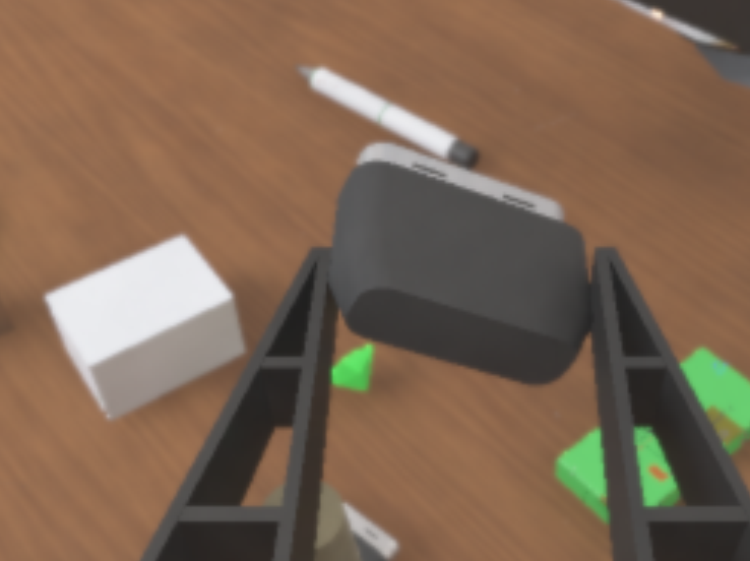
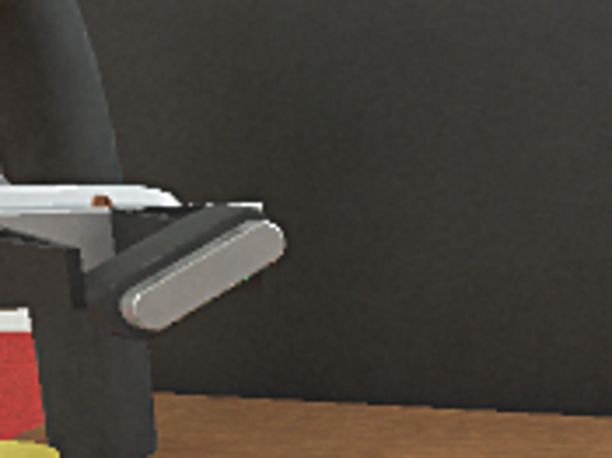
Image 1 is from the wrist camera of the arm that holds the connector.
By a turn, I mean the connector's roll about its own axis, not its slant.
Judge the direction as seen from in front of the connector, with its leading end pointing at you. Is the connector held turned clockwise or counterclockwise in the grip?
Counterclockwise

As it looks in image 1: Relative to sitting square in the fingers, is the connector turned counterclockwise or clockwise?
Clockwise

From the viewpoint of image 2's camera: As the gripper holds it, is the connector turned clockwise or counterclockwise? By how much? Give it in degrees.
Counterclockwise, 25.5°
